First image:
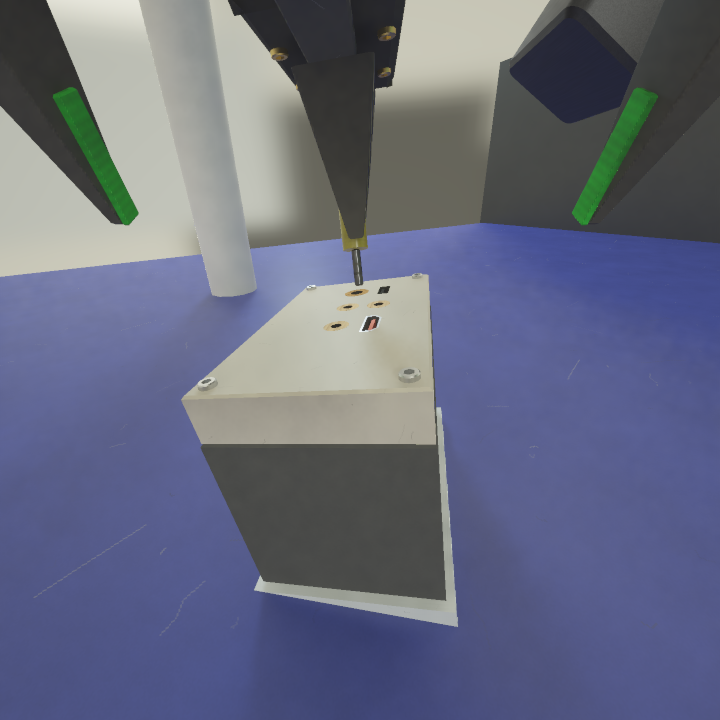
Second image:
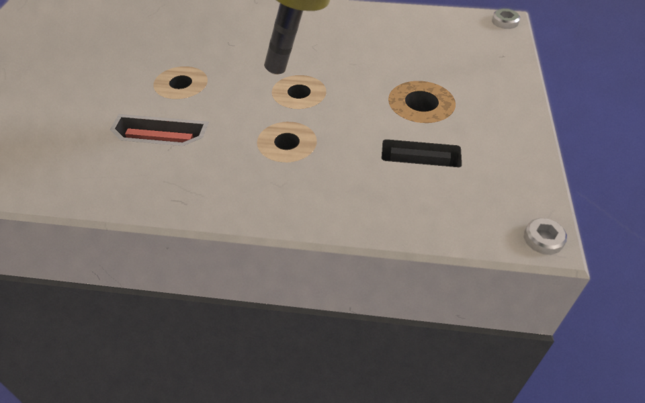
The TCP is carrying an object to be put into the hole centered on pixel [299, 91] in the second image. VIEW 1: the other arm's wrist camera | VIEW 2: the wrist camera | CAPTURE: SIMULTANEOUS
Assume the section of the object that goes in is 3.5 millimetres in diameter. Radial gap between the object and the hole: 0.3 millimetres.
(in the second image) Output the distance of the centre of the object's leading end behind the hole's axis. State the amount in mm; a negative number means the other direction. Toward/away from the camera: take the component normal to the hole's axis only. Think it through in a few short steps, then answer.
The second image: tip at (274, 69), hole at (299, 91)
The first image: tip at (359, 285), hole at (347, 307)
Let g be the gap along the axis, d the offset away from the second image's camera, and s the offset to the right in the second image
s ≈ -4.0 mm
In the second image it looks 3.5 mm out along the axis: 0.8 g + 0.61 d + 0.01 s = 3.5
In the first image it looks 6.0 mm across the axis (right is positive): -1.0 d + 0.06 s = 6.0
Solving: g = 9.2 mm, d = -6.2 mm
Final answer: -6.2

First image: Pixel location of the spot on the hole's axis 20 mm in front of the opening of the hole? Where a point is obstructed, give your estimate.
(339, 259)

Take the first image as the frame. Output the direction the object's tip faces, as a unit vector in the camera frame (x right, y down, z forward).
[0.11, 0.98, 0.19]

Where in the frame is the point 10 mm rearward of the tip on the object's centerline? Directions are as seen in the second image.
(289, 14)

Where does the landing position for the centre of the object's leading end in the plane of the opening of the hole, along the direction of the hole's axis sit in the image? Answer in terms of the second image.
(277, 115)

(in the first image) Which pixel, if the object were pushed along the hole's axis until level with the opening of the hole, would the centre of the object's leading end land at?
(362, 307)

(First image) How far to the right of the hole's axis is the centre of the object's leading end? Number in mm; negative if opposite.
6.1

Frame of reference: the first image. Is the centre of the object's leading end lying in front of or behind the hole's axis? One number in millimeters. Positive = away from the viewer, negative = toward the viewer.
-4.2

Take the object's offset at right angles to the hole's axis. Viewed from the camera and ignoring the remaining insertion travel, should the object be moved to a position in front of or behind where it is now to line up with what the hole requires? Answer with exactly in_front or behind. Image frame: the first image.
behind
